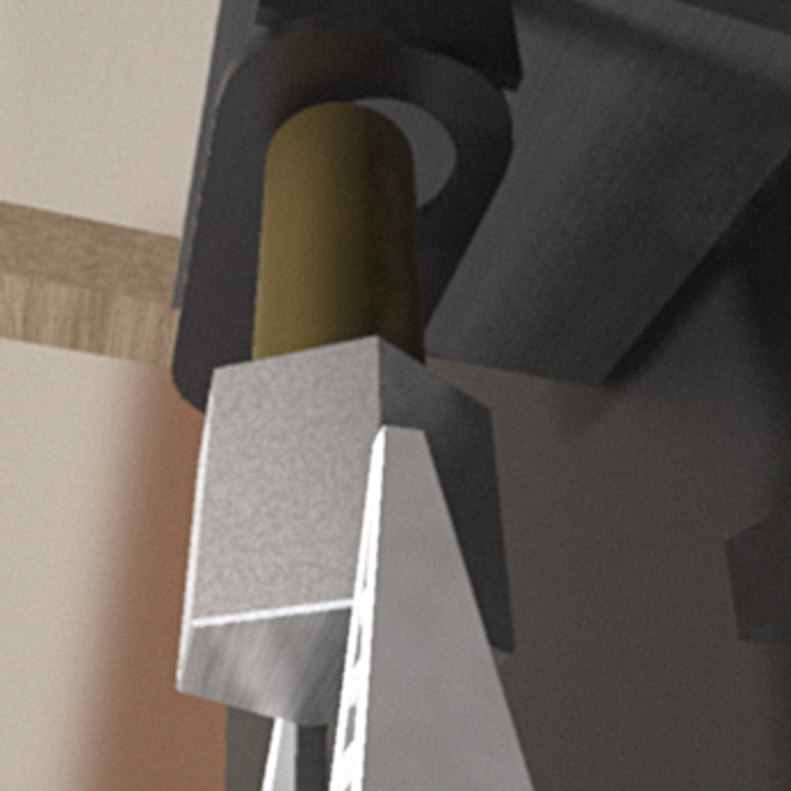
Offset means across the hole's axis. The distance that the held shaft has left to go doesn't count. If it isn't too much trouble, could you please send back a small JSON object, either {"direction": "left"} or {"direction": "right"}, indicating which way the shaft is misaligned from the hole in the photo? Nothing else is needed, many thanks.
{"direction": "left"}
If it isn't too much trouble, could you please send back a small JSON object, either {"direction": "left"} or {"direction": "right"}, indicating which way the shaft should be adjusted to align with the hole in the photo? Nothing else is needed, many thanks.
{"direction": "right"}
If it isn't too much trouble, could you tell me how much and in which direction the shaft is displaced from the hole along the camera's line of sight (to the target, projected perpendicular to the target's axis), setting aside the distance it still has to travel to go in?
3.9 mm toward the camera
